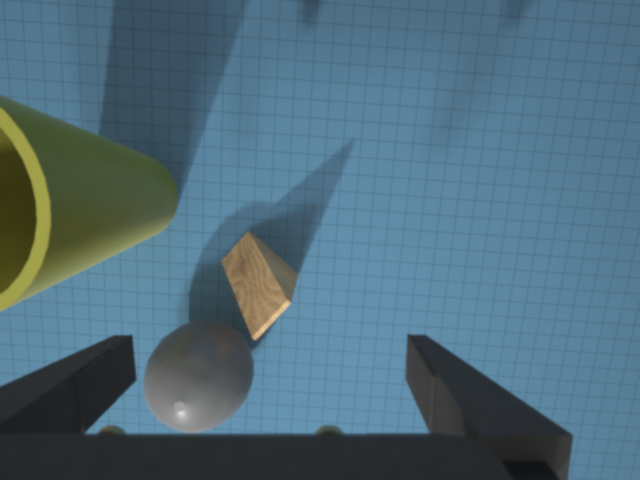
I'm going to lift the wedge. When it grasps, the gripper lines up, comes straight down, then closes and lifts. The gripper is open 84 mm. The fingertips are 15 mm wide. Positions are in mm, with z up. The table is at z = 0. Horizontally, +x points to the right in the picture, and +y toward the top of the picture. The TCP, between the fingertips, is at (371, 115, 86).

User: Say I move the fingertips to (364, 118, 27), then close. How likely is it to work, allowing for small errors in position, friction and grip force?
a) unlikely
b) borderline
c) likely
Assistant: b
